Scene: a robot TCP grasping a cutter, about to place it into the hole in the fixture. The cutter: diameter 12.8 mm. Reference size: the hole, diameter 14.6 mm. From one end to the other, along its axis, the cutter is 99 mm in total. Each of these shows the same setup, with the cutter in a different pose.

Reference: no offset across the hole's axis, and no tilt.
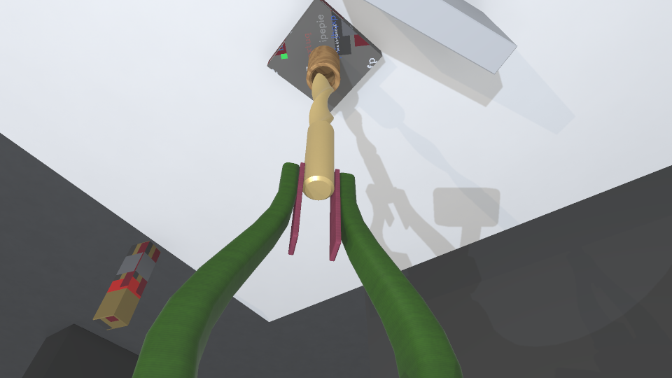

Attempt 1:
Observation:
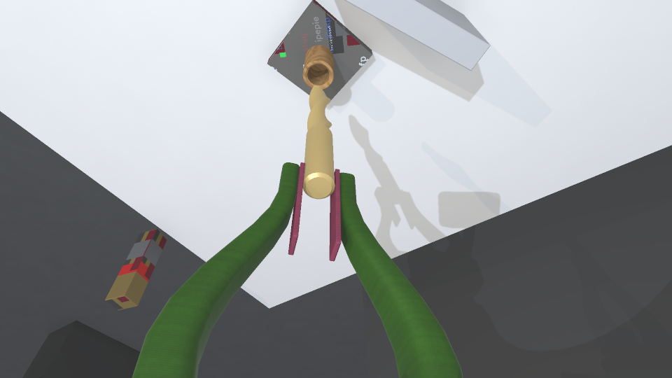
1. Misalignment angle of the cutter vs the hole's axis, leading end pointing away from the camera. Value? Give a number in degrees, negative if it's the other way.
+5

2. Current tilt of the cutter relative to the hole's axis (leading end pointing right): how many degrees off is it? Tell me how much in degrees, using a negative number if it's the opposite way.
-1

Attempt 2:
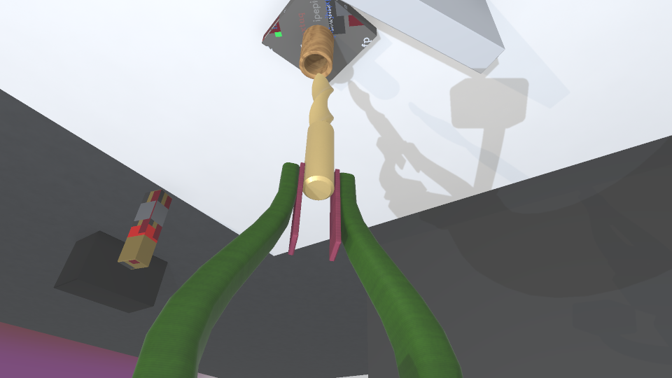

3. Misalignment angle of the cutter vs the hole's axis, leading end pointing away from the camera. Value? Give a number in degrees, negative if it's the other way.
+13

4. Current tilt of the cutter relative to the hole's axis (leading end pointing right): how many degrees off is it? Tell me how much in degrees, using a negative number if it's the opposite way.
-1

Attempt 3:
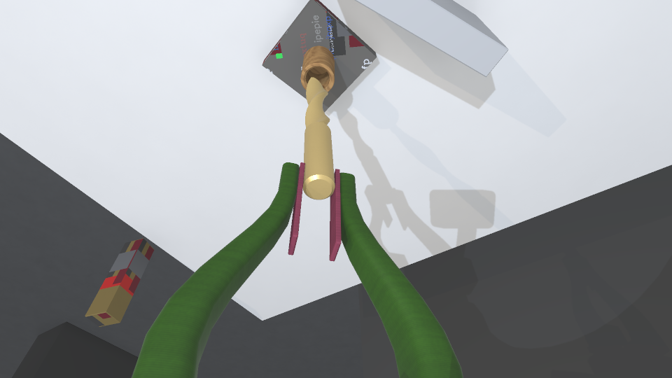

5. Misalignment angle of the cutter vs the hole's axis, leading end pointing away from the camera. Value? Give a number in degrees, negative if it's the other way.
+2

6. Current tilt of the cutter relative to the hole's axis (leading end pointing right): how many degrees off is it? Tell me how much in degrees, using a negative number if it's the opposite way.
-2

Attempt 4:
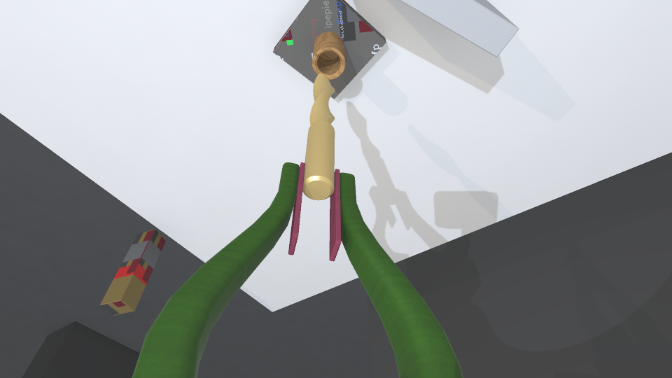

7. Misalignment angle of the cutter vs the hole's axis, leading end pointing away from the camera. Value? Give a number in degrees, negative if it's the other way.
0

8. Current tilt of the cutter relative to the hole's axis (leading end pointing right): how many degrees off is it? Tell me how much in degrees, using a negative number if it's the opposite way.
+1

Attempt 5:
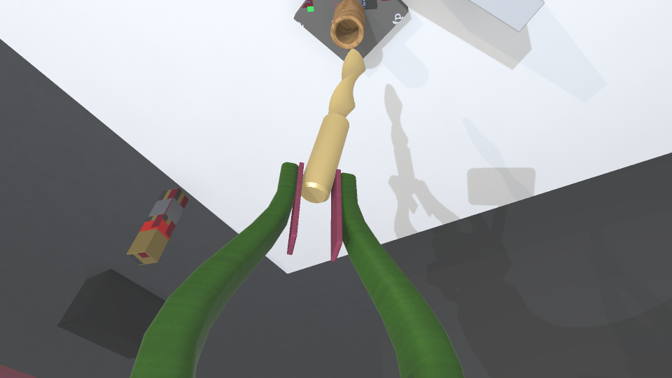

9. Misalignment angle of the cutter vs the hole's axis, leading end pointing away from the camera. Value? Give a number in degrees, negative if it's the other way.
-7

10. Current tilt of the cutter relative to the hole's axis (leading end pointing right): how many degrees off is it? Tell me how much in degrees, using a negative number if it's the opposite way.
+7

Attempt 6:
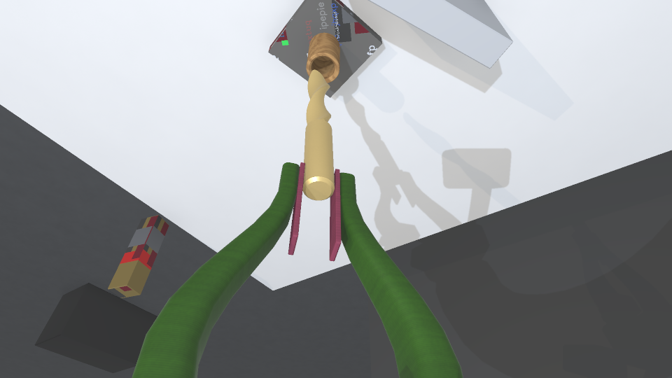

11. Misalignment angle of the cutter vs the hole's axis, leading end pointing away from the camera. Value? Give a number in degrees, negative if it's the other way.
+4

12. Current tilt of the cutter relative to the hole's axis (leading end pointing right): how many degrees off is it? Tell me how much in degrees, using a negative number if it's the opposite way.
-2

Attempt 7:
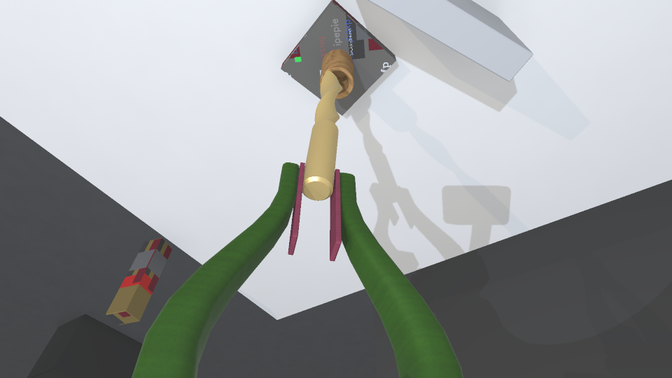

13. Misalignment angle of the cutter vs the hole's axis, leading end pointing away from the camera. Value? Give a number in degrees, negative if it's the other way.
-1

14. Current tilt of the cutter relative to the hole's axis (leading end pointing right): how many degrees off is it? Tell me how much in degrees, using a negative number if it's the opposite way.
+2
